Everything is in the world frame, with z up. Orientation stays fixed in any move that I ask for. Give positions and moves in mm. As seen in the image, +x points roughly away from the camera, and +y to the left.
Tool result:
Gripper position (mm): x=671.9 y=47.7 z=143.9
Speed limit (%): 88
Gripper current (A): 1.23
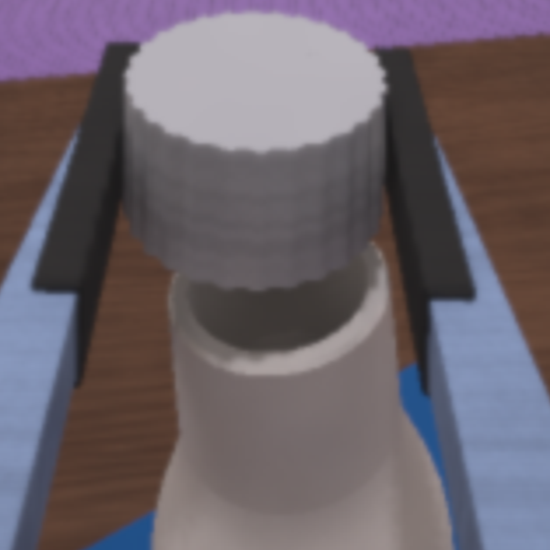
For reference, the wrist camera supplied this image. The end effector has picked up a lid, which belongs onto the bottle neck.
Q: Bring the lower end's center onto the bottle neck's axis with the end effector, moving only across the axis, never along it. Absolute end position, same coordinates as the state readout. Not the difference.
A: x=668.7 y=45.3 z=143.9
